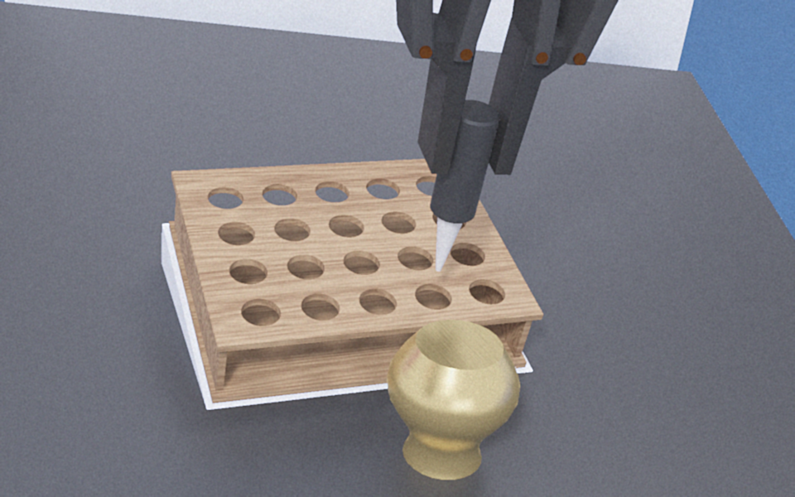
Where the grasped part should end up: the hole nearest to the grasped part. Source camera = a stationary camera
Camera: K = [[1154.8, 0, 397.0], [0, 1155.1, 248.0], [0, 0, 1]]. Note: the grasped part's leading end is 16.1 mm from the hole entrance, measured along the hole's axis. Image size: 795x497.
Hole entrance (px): (433, 296)
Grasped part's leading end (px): (438, 269)
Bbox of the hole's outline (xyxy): [414, 283, 452, 309]
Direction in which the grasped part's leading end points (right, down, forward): [-0.17, 0.79, 0.59]
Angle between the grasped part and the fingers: 0°
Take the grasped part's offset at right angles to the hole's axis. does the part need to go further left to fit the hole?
no
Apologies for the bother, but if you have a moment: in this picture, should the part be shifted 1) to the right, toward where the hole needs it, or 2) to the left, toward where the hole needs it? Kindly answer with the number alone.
1
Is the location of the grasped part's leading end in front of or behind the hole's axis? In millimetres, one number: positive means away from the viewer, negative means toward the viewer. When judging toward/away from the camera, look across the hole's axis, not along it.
-1
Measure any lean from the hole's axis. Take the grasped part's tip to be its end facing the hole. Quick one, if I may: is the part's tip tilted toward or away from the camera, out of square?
Toward
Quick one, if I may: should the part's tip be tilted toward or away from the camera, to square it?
Away
